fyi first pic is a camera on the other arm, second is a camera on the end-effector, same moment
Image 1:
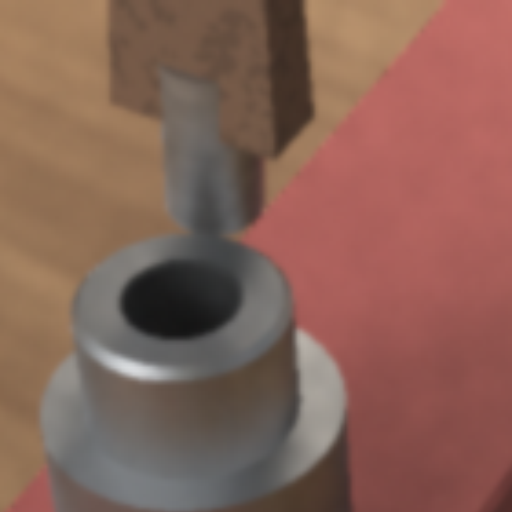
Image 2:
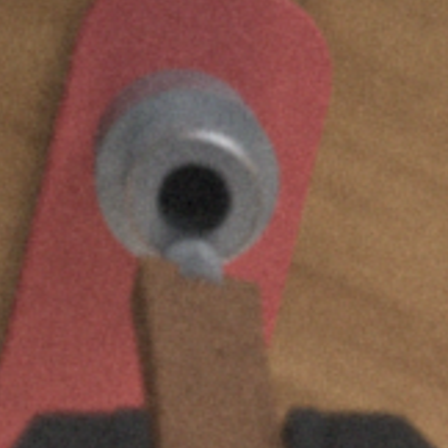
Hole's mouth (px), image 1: [181, 299]
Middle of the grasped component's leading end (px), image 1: [215, 205]
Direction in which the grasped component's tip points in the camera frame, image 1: [0.00, 0.62, 0.78]
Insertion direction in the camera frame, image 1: [0.04, 0.63, 0.77]
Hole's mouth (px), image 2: [193, 200]
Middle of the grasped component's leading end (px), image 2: [191, 270]
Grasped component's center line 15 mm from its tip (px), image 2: [200, 342]
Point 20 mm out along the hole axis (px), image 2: [222, 283]
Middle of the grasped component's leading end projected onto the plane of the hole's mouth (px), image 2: [189, 264]
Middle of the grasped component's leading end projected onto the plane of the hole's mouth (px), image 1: [218, 233]

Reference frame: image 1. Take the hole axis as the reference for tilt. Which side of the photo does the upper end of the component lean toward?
The right.

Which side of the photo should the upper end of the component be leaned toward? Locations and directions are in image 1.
The left.

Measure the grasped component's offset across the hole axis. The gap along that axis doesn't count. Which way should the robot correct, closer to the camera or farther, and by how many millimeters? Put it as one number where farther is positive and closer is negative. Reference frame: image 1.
-4 mm

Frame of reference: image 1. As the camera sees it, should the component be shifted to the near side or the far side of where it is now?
the near side

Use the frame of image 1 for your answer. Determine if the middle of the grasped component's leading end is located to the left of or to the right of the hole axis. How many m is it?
0.002 m right

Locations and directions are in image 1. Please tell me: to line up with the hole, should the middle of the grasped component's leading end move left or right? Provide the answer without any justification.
Left

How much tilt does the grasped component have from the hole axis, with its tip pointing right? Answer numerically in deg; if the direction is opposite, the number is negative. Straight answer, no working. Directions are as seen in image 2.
2

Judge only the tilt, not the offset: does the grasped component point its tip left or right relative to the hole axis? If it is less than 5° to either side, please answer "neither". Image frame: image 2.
neither
